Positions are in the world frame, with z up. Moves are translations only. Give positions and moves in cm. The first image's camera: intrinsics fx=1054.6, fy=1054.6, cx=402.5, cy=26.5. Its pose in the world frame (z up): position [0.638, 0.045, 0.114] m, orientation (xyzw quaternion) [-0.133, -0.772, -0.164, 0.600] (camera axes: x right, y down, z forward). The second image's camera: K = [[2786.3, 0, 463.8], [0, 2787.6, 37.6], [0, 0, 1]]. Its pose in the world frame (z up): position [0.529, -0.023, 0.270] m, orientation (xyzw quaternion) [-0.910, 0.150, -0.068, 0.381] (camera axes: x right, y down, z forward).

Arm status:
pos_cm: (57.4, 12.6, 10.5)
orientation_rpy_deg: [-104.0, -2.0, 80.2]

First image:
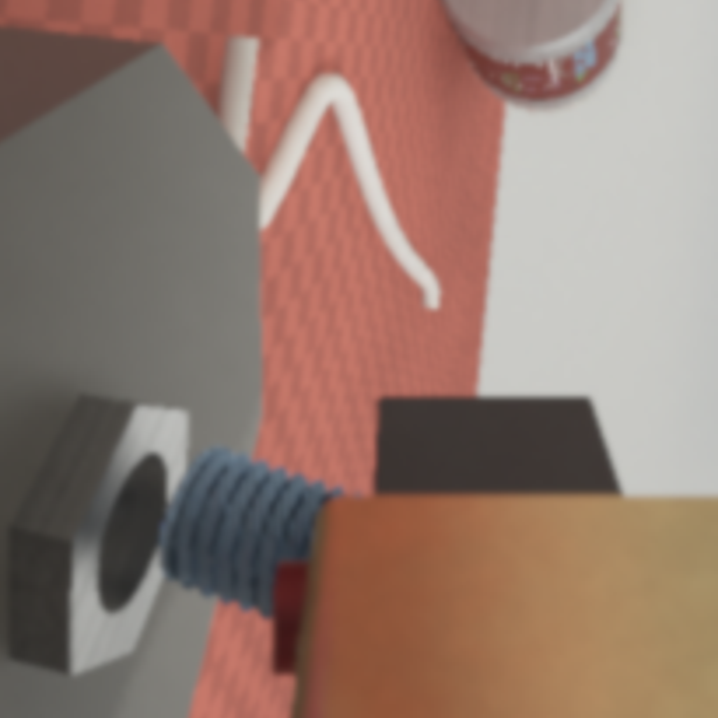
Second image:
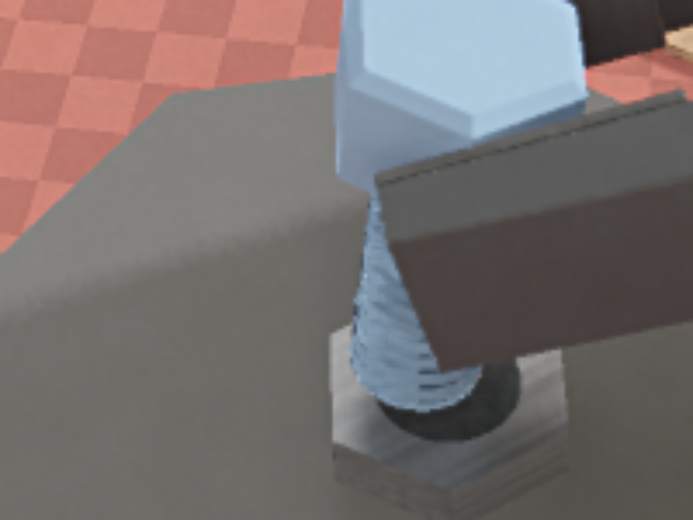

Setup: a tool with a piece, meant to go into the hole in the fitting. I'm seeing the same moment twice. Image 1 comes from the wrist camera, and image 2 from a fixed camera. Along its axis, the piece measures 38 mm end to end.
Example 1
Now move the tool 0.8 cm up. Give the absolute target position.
(57.4, 12.6, 11.3)
